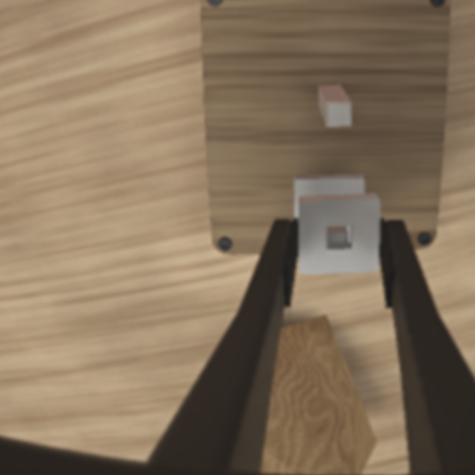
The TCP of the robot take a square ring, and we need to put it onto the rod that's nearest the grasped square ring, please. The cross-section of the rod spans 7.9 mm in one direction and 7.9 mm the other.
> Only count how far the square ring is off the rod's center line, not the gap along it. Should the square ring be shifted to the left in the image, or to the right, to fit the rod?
It should be shifted to the left.

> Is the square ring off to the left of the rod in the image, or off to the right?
It's off to the right.

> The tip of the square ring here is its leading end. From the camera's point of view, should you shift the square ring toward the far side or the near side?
The far side

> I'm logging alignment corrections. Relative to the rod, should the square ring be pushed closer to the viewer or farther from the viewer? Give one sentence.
It should be pushed farther from the viewer.
